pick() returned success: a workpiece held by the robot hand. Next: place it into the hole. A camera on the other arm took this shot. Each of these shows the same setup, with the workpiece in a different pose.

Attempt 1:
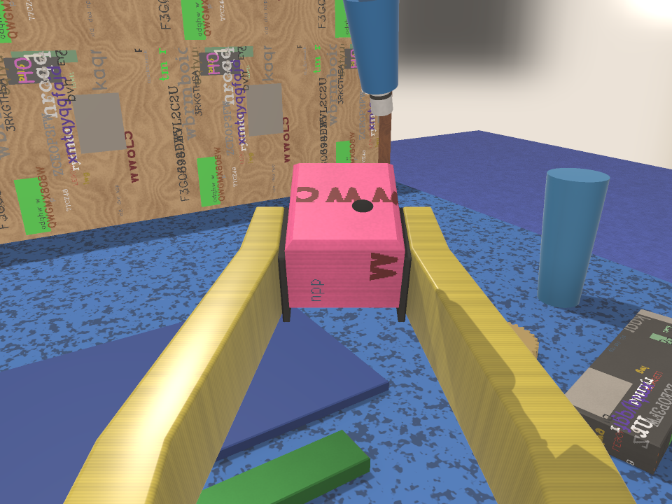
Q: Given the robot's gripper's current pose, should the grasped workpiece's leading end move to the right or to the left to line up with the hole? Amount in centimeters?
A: left, 0.4 cm

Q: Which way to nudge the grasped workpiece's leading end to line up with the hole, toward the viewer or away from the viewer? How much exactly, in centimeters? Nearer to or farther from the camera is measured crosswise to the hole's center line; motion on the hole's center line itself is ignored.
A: toward, 0.1 cm

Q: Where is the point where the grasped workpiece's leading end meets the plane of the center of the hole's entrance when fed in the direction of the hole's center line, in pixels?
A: [376, 205]

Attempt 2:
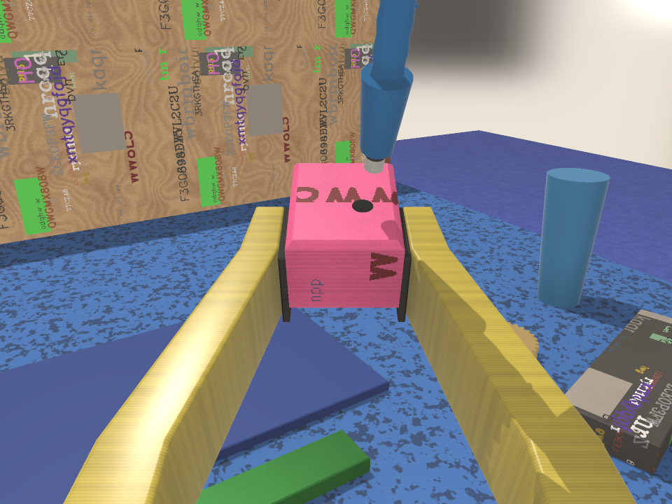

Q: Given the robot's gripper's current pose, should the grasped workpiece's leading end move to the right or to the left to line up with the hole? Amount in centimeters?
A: left, 0.2 cm

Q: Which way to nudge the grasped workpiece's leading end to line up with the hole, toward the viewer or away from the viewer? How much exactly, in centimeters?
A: toward, 0.2 cm

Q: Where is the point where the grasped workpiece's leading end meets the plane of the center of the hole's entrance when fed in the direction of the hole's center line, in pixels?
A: [371, 201]

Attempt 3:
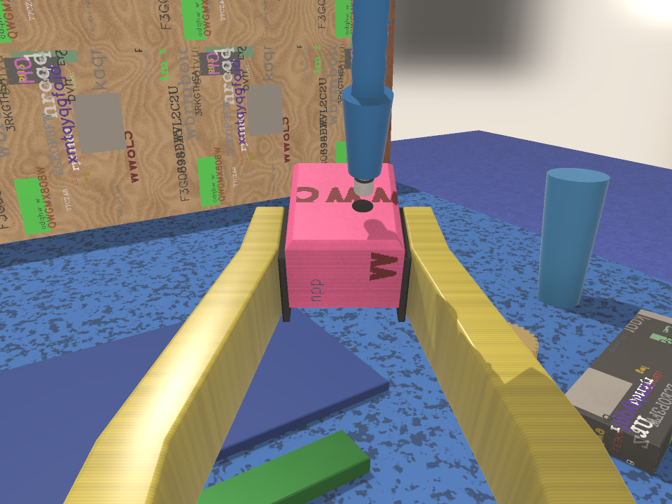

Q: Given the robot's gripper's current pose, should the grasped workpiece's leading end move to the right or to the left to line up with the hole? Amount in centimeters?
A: 0.0 cm

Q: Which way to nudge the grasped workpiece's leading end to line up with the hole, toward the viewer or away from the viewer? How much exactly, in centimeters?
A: away, 0.2 cm

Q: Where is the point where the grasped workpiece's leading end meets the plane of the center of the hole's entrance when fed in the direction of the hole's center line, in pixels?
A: [362, 210]

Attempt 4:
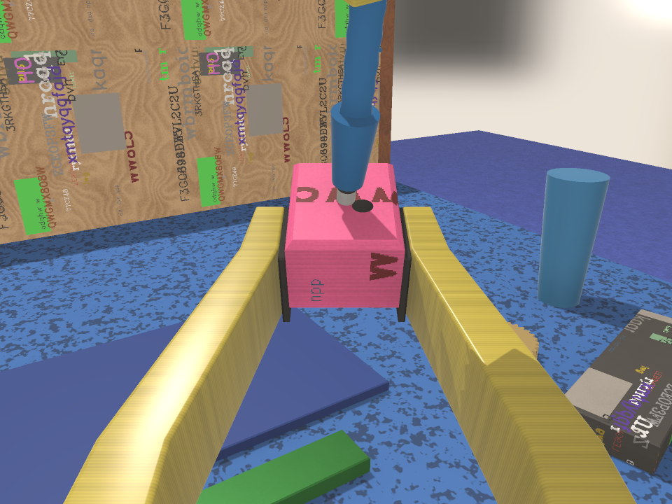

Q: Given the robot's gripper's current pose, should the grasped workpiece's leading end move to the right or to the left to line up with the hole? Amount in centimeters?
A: right, 0.5 cm

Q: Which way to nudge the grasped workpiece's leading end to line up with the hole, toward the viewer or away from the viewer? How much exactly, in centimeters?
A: toward, 0.2 cm

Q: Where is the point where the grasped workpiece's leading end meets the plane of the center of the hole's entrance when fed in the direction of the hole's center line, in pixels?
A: [345, 200]

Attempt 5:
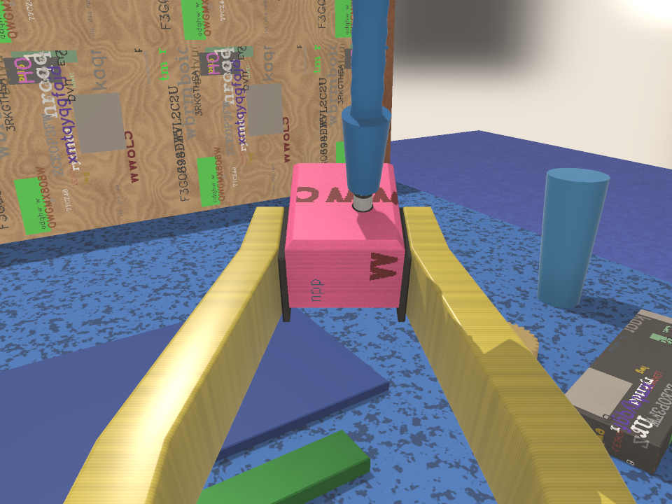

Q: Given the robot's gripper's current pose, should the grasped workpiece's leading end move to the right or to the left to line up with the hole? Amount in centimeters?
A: 0.0 cm

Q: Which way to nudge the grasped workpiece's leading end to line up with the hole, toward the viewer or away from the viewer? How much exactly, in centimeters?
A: 0.0 cm

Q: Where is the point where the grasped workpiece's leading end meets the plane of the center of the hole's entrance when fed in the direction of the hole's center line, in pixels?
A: [362, 205]

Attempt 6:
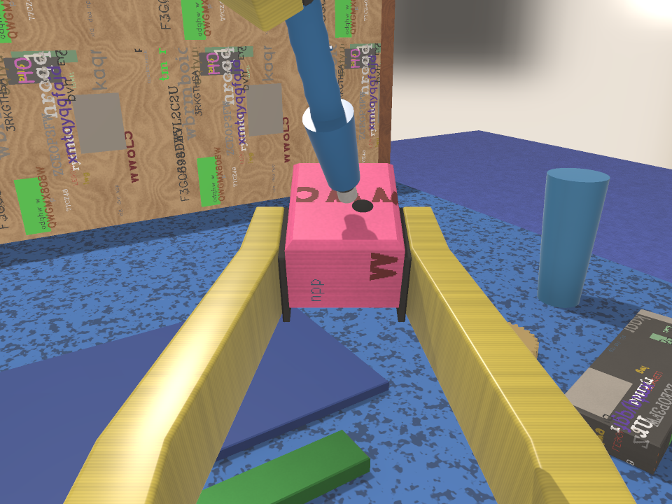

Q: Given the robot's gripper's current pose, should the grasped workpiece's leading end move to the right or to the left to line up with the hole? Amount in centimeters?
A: right, 0.4 cm

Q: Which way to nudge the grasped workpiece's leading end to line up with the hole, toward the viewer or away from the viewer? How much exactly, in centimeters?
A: away, 0.2 cm

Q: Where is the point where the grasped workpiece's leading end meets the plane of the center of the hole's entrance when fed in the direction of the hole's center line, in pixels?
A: [347, 209]
